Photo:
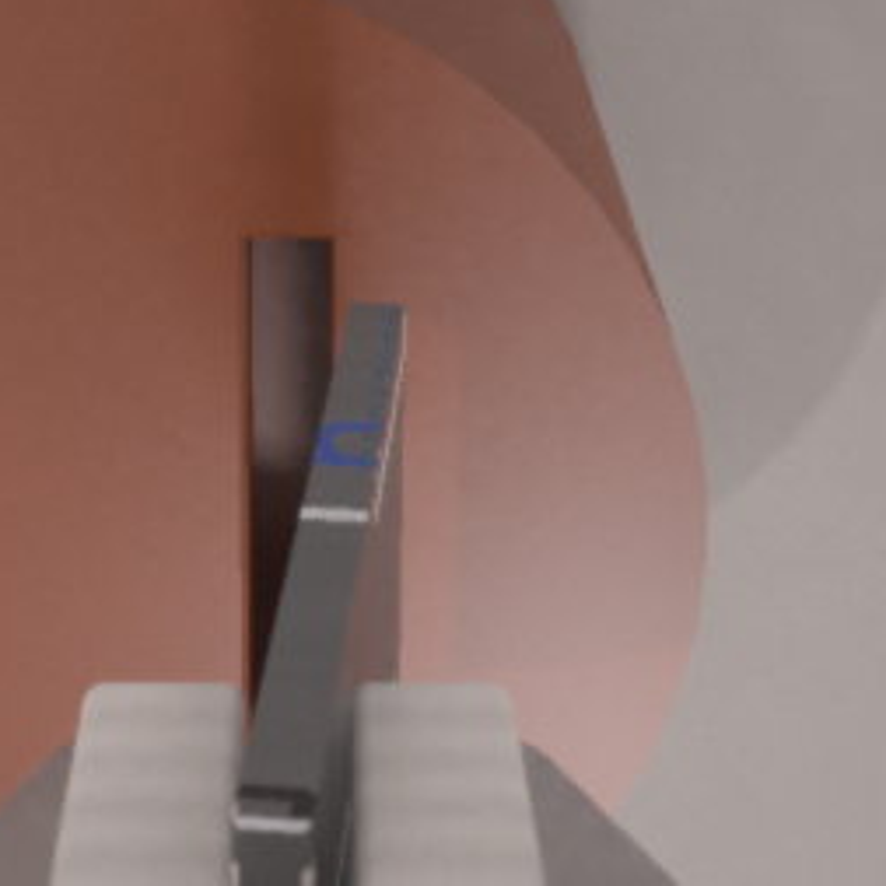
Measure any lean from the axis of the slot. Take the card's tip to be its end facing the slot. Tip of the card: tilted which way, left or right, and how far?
7° to the right

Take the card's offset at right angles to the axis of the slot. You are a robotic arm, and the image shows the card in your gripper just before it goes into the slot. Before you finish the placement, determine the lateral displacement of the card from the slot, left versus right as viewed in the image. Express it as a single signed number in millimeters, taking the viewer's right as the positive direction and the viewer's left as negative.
+3 mm

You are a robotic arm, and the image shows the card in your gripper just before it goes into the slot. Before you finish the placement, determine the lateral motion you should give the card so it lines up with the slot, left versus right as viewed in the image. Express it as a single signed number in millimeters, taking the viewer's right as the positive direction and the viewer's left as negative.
-3 mm

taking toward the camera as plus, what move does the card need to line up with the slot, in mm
-3 mm

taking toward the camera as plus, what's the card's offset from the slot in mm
+3 mm

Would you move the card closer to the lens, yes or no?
No
